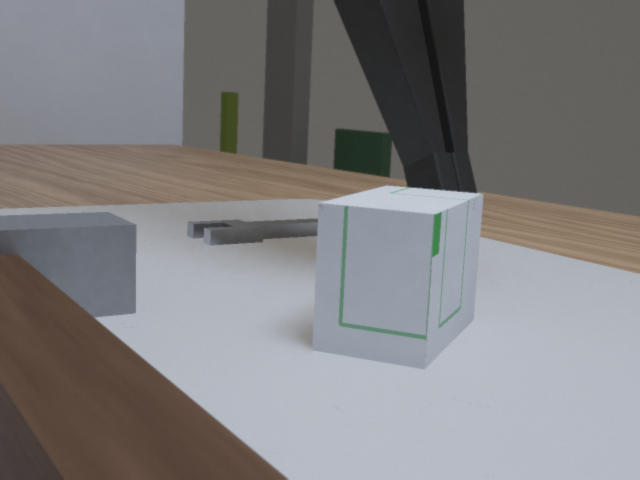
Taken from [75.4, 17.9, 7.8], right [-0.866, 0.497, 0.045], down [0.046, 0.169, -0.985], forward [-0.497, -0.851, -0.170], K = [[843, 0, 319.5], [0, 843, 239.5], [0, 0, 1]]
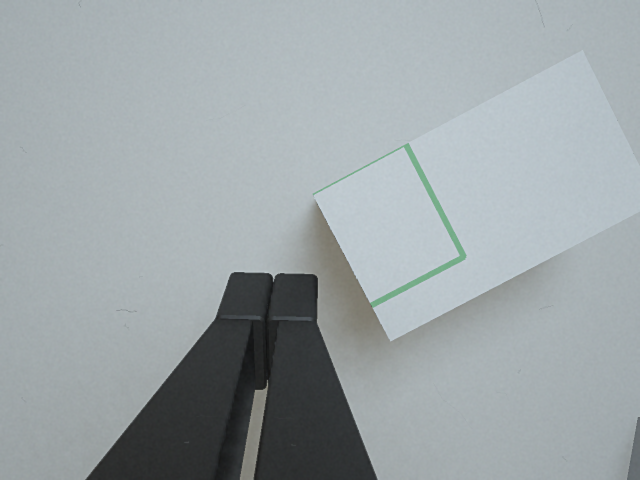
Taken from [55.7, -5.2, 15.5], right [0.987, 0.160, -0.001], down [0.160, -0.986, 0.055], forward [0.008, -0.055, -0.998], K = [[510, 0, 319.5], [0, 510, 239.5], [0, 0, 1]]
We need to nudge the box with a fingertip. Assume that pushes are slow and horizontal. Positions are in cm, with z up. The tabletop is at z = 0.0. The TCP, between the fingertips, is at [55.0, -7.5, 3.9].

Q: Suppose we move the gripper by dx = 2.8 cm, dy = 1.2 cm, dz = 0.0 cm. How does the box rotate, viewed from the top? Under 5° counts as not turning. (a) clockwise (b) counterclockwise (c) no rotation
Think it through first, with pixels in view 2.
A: The push goes from [274, 306] to [404, 273].
In view 2, it goes mostly right.
The center of mass is at [456, 200]. Projected to the push's height, it's at [474, 198].
The push's line passes below the center of mass.
Pushing right, below the center of mass, turns it counterclockwise.
Answer: b
